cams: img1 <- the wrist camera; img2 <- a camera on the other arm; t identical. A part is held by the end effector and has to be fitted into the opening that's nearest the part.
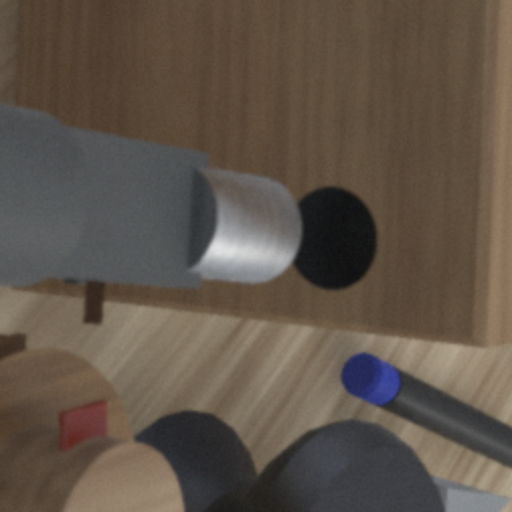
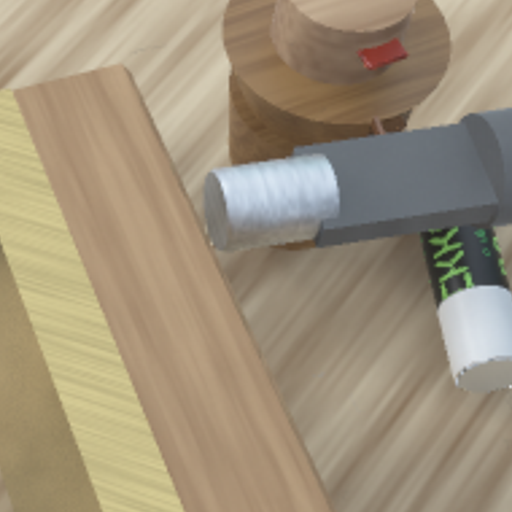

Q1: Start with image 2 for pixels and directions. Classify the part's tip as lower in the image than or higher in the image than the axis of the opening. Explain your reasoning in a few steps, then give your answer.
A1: Tip at (215, 211), opening at (145, 211)
Gap along the axis ≈ 12.1 mm
Pushed straight in, it lands at (145, 230)
Its miss has a component of 18.4 px toward the bottom of the picture
Scale that way ≈ 6.18 px/mm
Offset = 18.4 / 6.18 = 3.0 mm
Final answer: lower
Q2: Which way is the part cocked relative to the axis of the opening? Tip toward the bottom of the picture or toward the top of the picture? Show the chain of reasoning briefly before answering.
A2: Tip at (215, 211)
30 mm back along its center line: (389, 184)
If it were straight, that would be at (383, 166)
The difference has a component of 19.2 px toward the bottom of the picture
At about 6.01 px/mm, that's 19.2 / 6.01 = 3.2 mm
Its rear end leans asin(3.2 / 30) = 6° that way, so its tip points toward the top of the picture
Final answer: up
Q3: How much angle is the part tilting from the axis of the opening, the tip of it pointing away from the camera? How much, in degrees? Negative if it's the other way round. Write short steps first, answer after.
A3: Tip at (215, 211)
30 mm back along its center line: (389, 184)
If it were straight, that would be at (383, 166)
The difference has a component of 2.3 px nearer to the camera
At about 2.64 px/mm, that's 2.3 / 2.64 = 0.9 mm
Its rear end leans asin(0.9 / 30) = 2° that way, so its tip points further from the camera
Final answer: 2
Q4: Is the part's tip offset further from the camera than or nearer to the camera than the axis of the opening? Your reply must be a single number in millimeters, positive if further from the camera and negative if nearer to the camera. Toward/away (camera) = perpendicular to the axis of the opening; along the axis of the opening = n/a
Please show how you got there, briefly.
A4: Image 2: tip at (215, 211), opening at (145, 211)
Image 1: tip at (258, 230), opening at (330, 238)
Let g be the gap along the axis, d the offset away from image 2's camera, and s the offset downward in image 2
s ≈ 3.0 mm
In image 2 it looks 11.1 mm out along the axis: 0.96 g - 0.26 d = 11.1
In image 1 it looks 9.1 mm out along the axis: 0.51 g + 0.77 d + 0.38 s = 9.1
Solving: g = 12.2 mm, d = 2.3 mm
Final answer: 2.3
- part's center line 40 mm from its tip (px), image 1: (53, 202)
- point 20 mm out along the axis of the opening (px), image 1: (248, 243)
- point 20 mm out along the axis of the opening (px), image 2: (260, 180)
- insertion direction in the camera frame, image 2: [-0.96, 0.27, -0.12]
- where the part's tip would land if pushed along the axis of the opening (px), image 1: (308, 227)
